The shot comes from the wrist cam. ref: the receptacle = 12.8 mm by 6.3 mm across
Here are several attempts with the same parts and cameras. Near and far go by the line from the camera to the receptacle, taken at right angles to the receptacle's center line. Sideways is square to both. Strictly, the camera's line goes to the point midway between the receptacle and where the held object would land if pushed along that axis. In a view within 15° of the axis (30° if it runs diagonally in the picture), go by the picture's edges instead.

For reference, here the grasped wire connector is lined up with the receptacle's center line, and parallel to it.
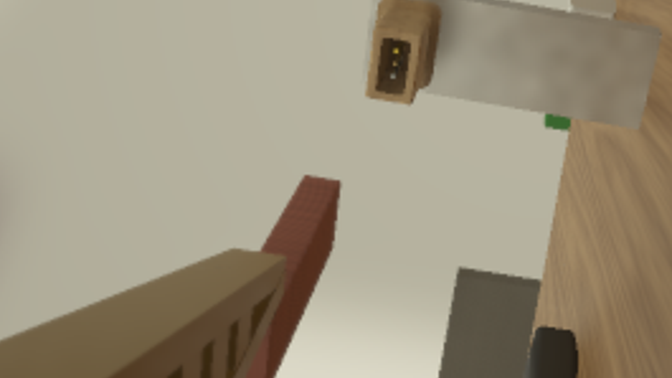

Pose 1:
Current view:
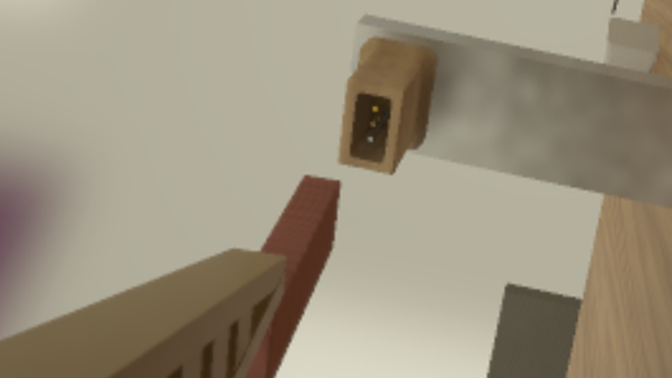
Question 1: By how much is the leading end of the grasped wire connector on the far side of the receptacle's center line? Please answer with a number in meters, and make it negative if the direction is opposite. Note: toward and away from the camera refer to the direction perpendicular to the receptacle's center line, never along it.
0.003
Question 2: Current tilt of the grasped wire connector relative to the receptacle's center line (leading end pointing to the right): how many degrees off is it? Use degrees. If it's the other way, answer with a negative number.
-4
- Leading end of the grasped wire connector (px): [319, 211]
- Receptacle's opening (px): [370, 128]
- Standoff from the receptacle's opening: 0.022 m

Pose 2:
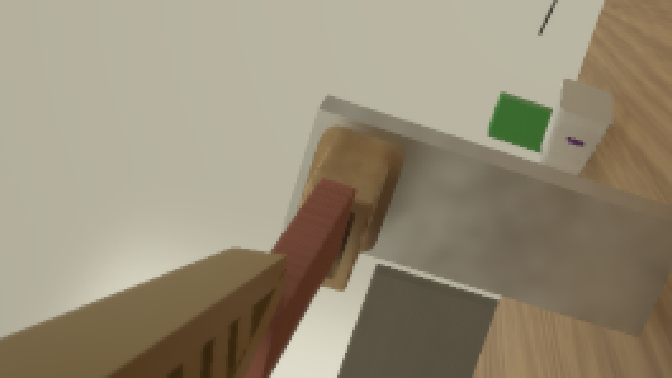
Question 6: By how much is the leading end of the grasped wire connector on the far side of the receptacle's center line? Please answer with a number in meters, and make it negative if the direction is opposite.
-0.006
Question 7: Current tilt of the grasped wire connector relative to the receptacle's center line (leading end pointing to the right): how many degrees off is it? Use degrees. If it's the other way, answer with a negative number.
4
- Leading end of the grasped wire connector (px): [330, 215]
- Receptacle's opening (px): [325, 241]
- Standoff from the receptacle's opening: 0.002 m

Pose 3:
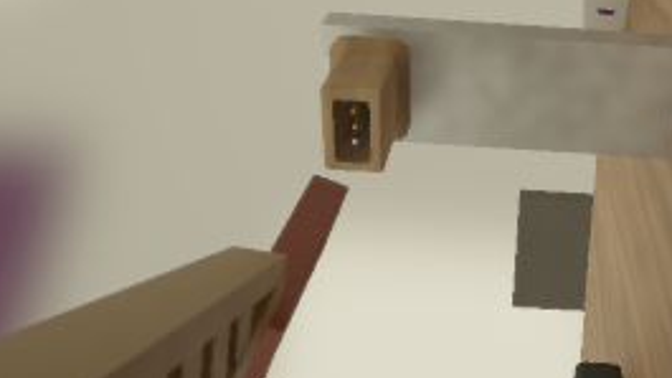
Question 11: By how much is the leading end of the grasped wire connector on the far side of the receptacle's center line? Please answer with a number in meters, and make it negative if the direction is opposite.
0.000
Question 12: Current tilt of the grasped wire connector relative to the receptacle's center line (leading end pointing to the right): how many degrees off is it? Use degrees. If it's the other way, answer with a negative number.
2
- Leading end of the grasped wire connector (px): [319, 211]
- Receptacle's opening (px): [351, 132]
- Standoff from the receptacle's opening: 0.020 m

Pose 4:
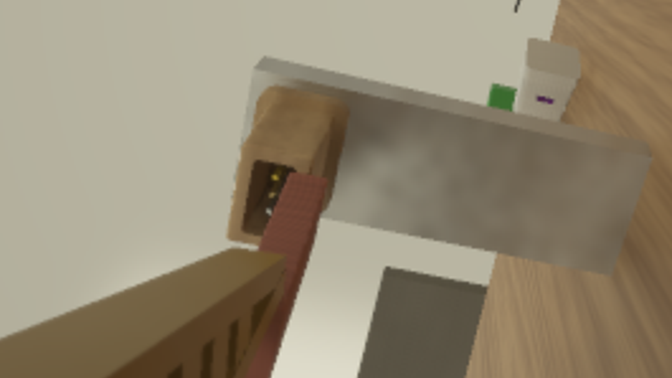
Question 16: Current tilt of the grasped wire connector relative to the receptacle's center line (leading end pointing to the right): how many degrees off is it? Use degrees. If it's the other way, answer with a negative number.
-3
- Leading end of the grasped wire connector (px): [302, 208]
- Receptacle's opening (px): [268, 200]
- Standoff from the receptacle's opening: 0.000 m

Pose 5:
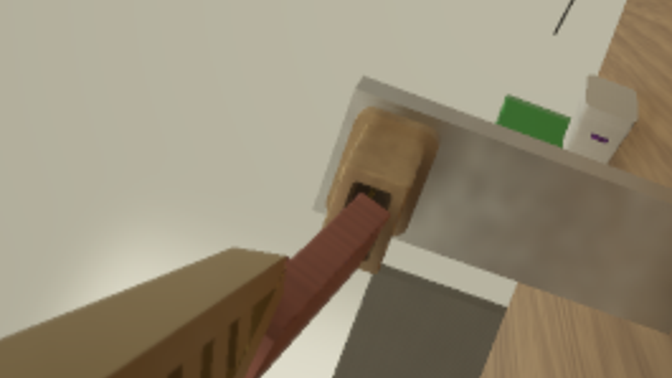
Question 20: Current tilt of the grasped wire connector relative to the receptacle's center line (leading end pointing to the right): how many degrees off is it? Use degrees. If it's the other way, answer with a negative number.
14
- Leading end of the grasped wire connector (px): [358, 231]
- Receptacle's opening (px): [360, 221]
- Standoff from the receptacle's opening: 0.002 m

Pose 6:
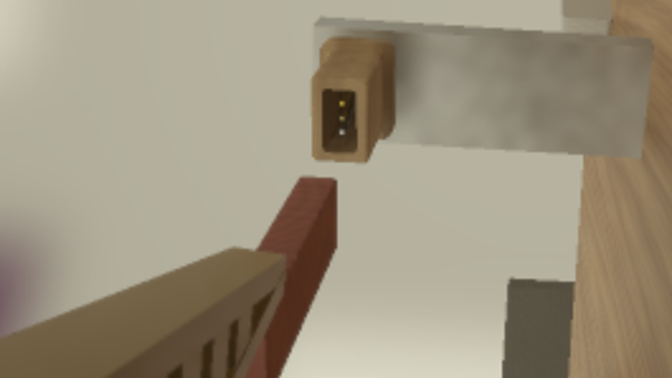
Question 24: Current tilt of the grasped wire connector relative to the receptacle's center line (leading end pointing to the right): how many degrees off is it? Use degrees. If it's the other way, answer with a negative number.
0
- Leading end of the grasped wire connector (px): [319, 211]
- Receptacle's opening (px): [339, 122]
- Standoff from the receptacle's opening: 0.028 m

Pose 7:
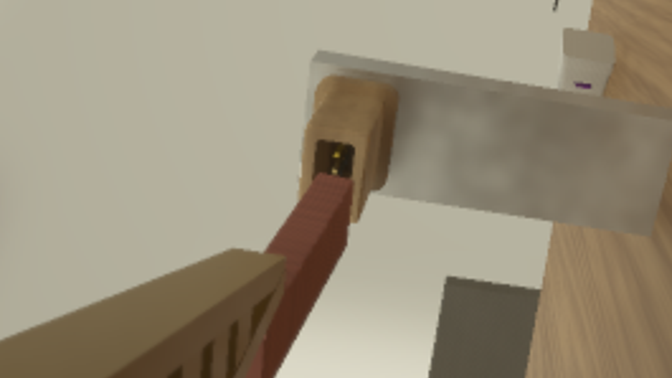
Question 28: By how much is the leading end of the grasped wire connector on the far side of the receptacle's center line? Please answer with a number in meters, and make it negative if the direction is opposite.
-0.003
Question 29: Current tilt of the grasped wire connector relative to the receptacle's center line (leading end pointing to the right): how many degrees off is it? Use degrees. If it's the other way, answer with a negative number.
5
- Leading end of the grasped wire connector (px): [333, 209]
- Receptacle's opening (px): [332, 176]
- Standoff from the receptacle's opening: 0.012 m
